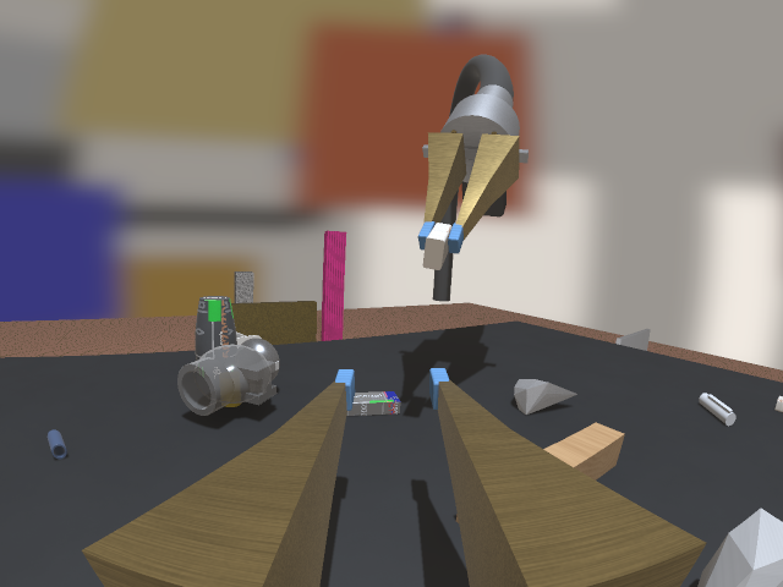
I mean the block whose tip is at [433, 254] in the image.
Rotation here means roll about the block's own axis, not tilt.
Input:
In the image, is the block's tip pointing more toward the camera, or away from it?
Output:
toward

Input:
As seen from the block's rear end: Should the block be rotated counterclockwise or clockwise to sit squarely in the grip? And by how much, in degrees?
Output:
6° clockwise

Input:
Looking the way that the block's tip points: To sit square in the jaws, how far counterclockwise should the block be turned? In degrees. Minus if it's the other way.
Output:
-6
